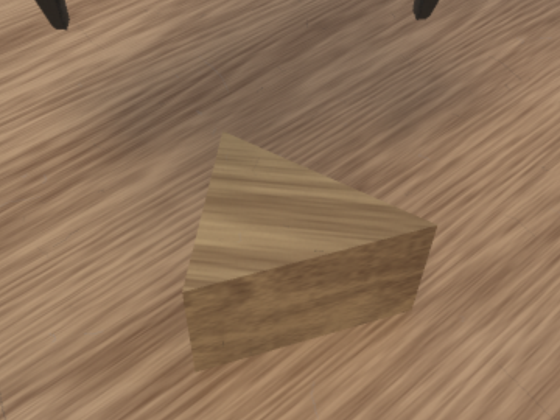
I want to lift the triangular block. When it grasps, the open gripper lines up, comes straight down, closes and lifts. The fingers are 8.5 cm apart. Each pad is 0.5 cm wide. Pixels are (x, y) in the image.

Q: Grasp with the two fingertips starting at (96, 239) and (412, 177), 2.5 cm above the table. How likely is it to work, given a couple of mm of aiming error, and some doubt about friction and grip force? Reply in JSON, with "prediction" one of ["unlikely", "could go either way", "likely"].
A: {"prediction": "could go either way"}
